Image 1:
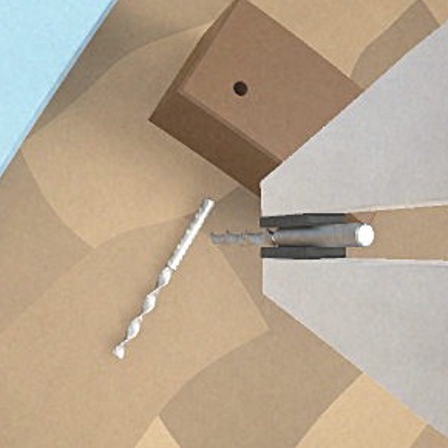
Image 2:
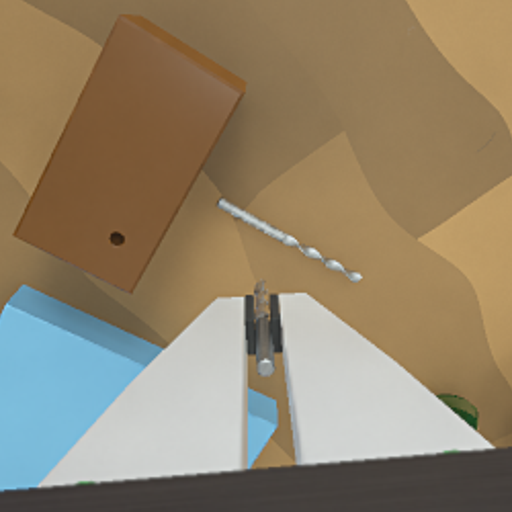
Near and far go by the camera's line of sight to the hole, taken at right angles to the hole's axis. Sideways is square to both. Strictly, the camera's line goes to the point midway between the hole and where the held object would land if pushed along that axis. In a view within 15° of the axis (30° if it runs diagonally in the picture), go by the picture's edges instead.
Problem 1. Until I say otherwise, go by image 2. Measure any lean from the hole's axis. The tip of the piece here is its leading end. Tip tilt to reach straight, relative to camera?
4° toward the camera.
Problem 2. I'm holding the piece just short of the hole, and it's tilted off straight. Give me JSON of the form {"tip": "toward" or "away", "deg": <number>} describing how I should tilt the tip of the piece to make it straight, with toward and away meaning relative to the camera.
{"tip": "toward", "deg": 4}
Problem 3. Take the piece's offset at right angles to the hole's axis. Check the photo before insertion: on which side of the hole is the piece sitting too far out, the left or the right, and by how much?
The right, 40.8 mm
